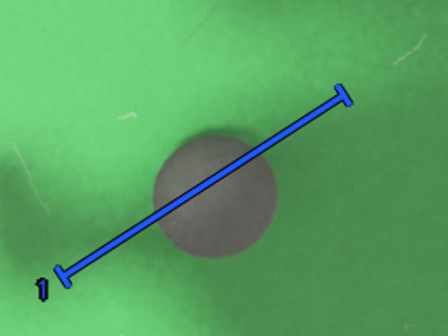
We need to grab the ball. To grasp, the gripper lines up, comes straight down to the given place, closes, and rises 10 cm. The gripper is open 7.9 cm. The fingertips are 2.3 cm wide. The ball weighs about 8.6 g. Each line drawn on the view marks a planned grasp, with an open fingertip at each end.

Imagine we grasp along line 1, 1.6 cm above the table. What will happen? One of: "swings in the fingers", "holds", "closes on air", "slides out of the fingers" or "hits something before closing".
holds
